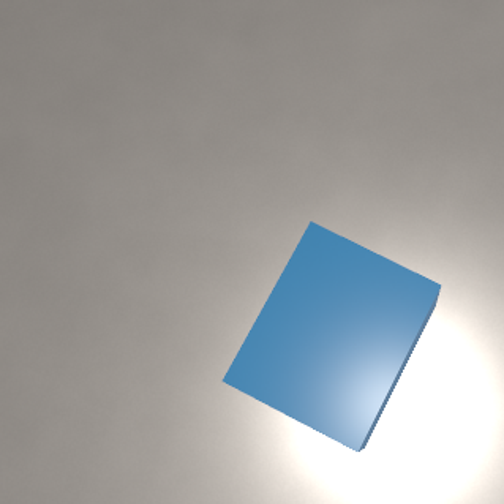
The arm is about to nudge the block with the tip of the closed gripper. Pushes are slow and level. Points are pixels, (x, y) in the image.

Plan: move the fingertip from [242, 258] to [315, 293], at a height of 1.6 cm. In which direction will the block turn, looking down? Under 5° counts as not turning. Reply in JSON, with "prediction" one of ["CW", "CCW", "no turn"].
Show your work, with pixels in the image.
In the image, it goes mostly right.
The center of mass is at [339, 340].
The push's line passes above the center of mass.
Pushing right, above the center of mass, turns it clockwise.
Answer: {"prediction": "CW"}
